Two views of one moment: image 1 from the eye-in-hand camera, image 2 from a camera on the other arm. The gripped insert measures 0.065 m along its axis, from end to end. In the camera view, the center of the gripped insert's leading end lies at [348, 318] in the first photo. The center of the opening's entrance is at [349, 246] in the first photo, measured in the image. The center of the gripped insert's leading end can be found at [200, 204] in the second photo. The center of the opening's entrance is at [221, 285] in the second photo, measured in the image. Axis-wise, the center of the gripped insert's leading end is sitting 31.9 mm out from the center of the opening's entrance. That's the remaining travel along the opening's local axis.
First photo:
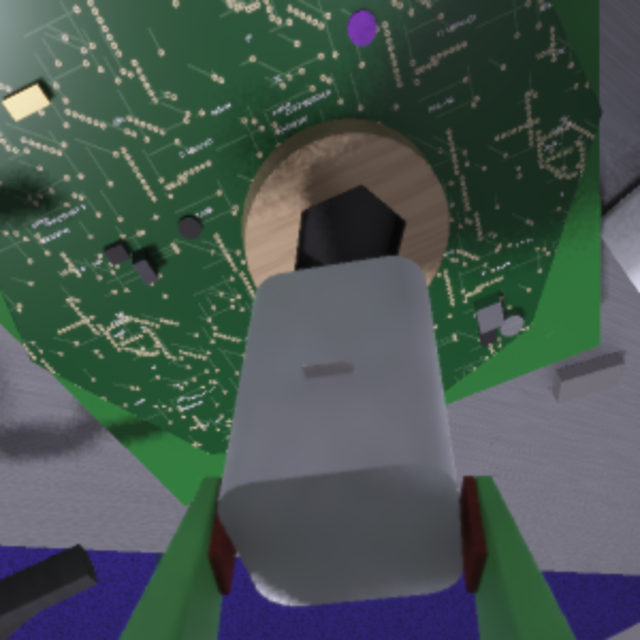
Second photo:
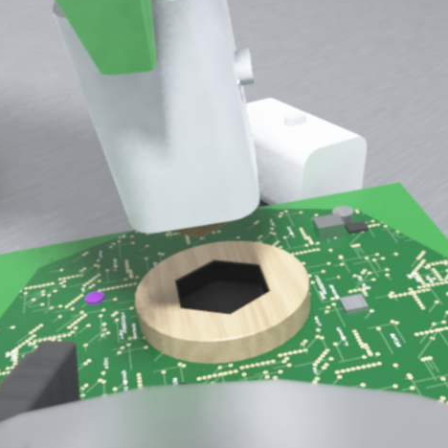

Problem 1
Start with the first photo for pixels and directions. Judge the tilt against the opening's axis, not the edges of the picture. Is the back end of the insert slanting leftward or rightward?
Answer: It slants leftward.
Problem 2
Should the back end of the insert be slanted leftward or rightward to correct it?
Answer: It should be slanted rightward.
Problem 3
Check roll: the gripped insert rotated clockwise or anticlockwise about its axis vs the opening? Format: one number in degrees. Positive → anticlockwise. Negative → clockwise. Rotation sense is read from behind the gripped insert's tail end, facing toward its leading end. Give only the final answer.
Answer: -10
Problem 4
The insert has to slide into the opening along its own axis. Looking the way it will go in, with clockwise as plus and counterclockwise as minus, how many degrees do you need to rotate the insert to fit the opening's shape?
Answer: -10°
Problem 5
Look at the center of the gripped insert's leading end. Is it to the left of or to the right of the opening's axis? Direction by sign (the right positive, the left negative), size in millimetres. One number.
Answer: -6.0
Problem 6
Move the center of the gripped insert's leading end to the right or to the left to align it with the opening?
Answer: right
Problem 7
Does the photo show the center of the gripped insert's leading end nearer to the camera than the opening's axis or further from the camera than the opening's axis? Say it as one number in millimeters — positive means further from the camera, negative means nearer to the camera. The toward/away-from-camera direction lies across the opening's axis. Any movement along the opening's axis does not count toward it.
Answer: -2.8
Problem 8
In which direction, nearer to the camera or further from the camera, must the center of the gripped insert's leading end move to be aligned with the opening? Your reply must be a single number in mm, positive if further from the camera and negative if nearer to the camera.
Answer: 2.8
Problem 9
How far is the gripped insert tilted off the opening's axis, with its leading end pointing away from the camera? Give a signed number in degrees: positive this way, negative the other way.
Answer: 5
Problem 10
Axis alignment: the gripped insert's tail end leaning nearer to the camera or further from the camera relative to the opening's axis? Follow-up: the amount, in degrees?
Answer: nearer, 5 degrees
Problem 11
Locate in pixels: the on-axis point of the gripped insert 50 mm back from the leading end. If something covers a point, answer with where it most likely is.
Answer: [348, 478]
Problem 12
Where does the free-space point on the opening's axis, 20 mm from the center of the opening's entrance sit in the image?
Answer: [365, 289]
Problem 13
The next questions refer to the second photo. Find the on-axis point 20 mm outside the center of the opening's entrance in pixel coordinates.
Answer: [213, 229]
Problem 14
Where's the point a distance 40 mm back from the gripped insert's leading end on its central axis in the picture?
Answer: [165, 75]
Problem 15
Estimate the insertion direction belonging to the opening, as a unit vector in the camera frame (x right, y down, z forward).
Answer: [0.09, 0.81, 0.58]
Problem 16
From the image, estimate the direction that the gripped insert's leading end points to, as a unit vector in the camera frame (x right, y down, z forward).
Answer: [0.16, 0.69, 0.71]
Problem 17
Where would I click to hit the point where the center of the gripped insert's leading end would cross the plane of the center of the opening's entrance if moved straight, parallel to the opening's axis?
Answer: [214, 297]
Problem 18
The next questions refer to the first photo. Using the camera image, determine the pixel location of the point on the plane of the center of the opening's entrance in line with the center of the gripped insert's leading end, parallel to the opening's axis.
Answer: [325, 245]
